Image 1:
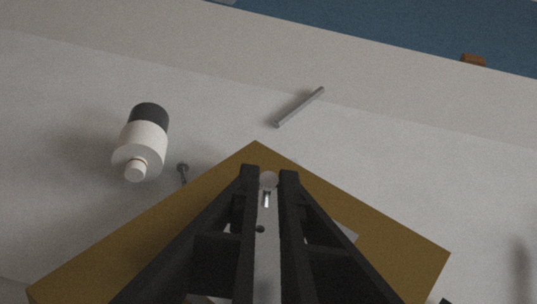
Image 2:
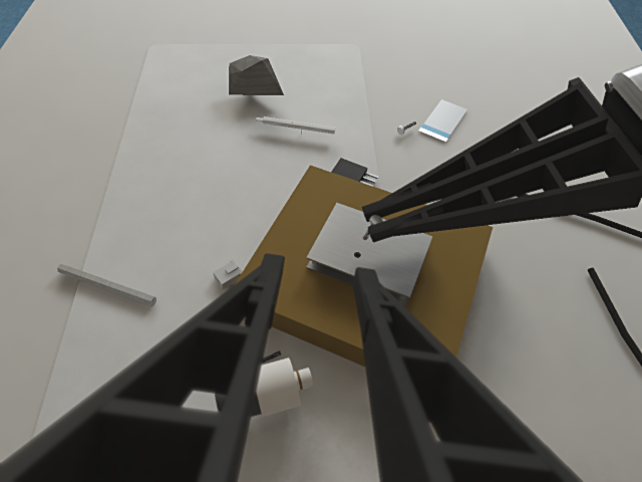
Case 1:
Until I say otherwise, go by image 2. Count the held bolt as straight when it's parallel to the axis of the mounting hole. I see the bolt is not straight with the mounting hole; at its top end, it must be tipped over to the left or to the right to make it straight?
It must be tipped to the left.
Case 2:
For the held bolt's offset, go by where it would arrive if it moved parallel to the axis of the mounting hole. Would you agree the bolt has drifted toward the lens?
No
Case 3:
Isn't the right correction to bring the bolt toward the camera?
Yes
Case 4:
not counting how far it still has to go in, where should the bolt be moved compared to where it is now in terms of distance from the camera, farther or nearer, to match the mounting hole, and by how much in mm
nearer, 0.9 mm
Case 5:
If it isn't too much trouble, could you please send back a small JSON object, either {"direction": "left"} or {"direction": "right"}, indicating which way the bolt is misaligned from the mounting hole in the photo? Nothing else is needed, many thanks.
{"direction": "right"}
